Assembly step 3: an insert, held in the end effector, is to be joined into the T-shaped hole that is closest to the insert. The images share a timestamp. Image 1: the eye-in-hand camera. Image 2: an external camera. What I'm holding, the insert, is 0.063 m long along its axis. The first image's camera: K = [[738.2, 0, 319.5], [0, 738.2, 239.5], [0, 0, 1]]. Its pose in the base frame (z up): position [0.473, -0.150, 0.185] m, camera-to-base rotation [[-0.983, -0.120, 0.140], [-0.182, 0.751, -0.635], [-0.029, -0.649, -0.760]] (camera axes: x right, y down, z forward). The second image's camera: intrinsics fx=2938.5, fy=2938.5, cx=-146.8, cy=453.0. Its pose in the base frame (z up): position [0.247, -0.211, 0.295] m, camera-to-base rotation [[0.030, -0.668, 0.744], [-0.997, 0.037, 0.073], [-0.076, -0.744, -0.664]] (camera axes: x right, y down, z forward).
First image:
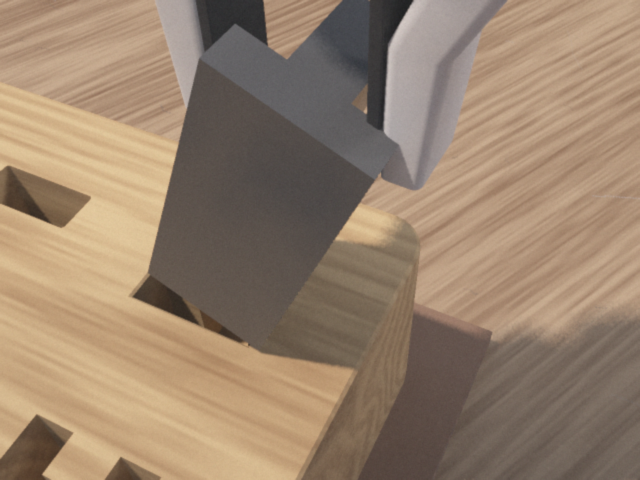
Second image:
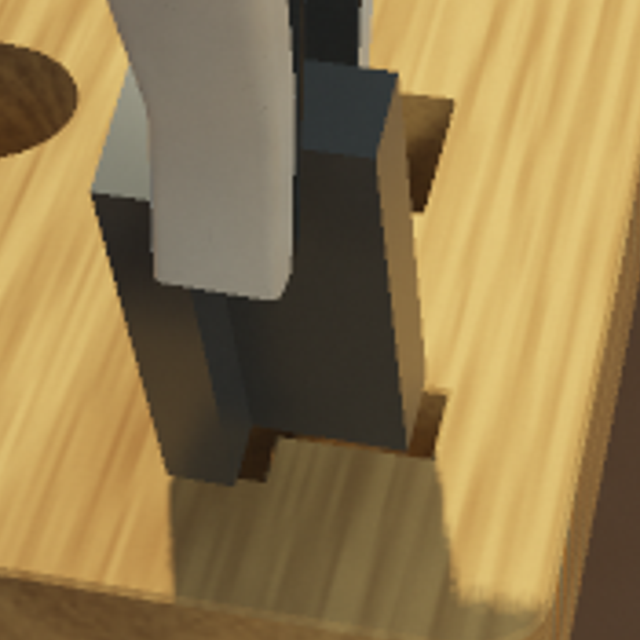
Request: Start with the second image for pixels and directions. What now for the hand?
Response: Tilt the insert's top 5 deg right and 22 deg away from the camera, pivoting on its lower end. Roll it 3 deg counterclockwise, as seen from its top. Move the insert 2.1 mm right and 5.1 mm away from the camera. Then guide it straight in.
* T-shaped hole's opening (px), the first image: (224, 270)
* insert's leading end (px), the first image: (240, 264)
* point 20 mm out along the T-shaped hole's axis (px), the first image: (211, 206)
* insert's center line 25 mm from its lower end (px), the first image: (269, 203)
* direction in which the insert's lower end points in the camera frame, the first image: [-0.30, 0.46, 0.84]
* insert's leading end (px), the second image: (304, 394)
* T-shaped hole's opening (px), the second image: (321, 406)
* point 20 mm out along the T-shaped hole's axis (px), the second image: (326, 275)
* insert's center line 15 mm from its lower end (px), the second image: (294, 332)
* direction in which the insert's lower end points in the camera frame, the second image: [0.21, 0.45, 0.87]
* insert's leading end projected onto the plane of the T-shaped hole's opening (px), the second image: (303, 434)
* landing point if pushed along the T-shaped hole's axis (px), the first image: (243, 282)

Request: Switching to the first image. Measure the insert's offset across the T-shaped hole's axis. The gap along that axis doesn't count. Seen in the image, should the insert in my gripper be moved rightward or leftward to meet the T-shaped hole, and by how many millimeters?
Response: Leftward, 3.5 mm
